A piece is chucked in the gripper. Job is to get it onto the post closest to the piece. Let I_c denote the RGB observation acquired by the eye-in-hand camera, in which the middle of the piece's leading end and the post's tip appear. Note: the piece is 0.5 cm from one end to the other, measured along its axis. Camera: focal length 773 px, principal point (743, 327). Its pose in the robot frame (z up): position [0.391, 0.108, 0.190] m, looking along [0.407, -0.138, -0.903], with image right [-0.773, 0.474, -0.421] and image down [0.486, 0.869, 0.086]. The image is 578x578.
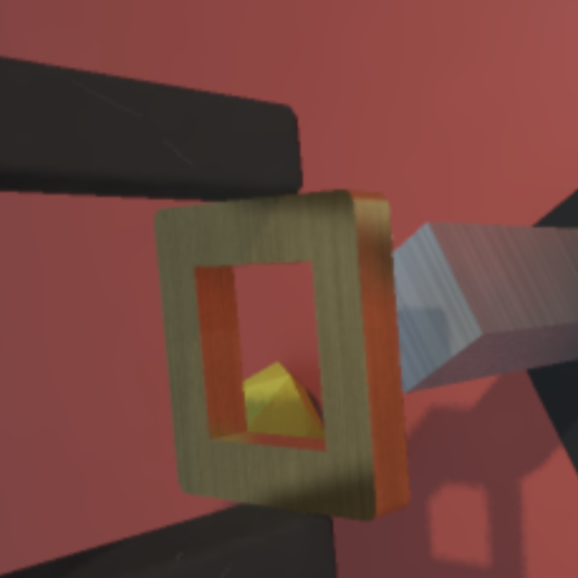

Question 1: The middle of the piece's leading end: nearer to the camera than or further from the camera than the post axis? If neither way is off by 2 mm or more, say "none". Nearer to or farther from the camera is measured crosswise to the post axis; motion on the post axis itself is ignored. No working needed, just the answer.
Nearer

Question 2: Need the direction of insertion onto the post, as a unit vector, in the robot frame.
[0.00, 0.00, -1.00]

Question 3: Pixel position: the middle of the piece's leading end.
(295, 350)

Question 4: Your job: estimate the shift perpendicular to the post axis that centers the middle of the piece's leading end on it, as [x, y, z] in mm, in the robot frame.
[1.5, -5.1, 0.0]

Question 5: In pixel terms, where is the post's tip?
(415, 309)

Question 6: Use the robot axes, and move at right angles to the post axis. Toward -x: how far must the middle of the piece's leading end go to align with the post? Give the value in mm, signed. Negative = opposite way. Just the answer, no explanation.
-1.5

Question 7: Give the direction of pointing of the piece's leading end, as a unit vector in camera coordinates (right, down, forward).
[0.42, -0.09, 0.90]

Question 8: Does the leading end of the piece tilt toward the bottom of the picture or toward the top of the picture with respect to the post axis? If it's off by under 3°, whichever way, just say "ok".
ok

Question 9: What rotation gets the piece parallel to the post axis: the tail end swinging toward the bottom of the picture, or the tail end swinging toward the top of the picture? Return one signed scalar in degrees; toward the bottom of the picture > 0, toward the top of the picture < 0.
0

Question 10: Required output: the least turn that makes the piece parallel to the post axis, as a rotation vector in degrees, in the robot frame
[0, 0, 0]

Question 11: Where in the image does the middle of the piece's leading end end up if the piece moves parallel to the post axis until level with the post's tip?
(435, 334)

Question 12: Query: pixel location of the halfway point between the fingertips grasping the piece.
(285, 352)

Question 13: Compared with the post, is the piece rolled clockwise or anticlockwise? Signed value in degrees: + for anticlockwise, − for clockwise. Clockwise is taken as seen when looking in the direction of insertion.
-29

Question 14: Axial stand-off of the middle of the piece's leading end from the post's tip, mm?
22.1 mm

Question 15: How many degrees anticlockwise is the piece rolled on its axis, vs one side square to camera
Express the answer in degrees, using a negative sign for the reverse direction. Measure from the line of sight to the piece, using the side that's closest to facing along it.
-5

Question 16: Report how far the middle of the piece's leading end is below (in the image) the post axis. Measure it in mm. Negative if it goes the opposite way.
+4.0
